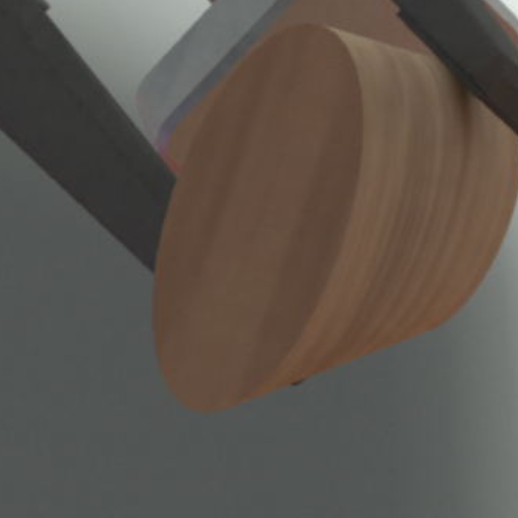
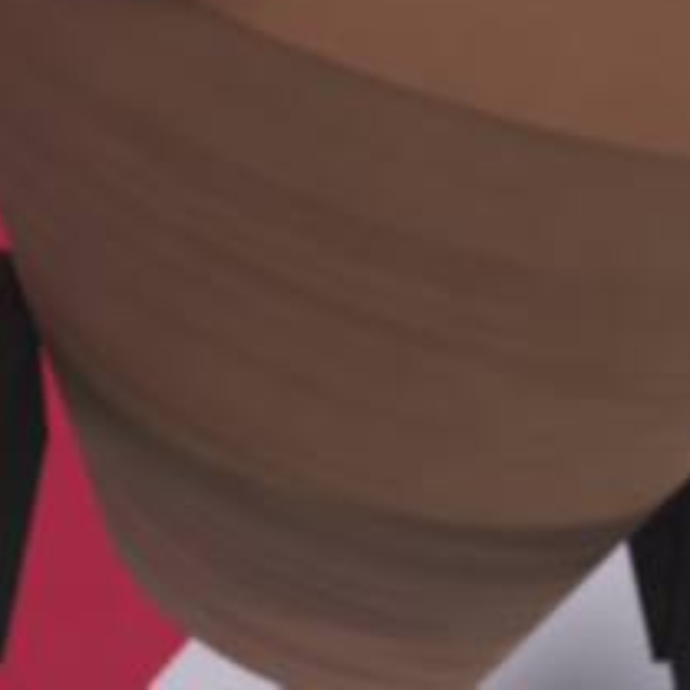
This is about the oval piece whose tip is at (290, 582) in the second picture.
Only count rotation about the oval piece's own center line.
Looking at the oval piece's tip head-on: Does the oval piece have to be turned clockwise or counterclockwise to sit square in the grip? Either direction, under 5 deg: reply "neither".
Clockwise
